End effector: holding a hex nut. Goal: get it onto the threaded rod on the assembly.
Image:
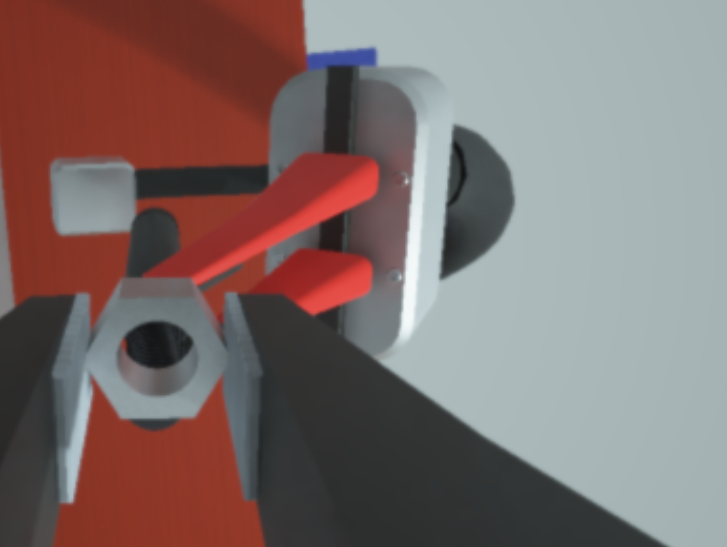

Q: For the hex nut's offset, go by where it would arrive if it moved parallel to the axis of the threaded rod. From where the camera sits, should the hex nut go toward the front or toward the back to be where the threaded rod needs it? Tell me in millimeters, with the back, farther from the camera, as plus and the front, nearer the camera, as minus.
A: +15.2 mm
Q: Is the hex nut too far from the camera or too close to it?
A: Too close to the camera, by 15.2 mm.
